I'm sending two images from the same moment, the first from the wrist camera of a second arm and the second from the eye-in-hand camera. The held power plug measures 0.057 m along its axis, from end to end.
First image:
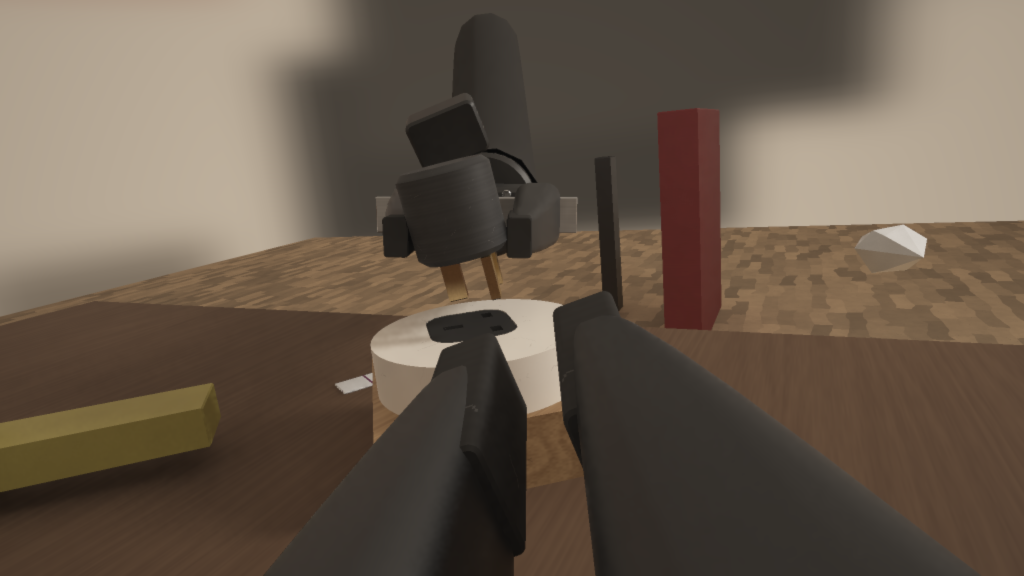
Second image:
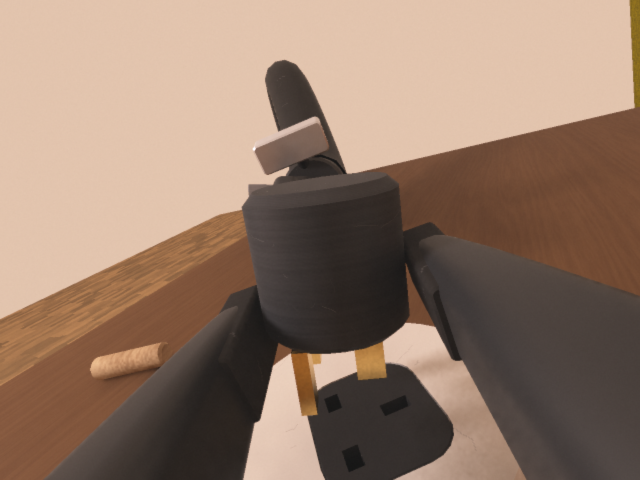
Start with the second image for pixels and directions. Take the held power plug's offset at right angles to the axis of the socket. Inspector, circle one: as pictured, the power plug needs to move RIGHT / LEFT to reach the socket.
Right
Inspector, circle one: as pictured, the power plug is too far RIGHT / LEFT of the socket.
Left
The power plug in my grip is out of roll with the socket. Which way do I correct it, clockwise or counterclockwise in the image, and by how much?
Counterclockwise, by 15°.
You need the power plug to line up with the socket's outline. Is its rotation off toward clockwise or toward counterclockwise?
It's off toward clockwise.
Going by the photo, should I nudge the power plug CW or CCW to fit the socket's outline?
Nudge it 15° CCW.
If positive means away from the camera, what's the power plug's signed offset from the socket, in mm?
+1.9 mm
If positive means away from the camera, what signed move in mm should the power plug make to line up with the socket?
-1.9 mm
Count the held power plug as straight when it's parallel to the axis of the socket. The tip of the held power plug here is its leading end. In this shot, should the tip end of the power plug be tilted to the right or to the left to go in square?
It should be tilted to the right.
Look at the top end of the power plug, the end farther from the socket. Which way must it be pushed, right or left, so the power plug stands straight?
Left
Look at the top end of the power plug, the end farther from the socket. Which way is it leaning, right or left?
Right
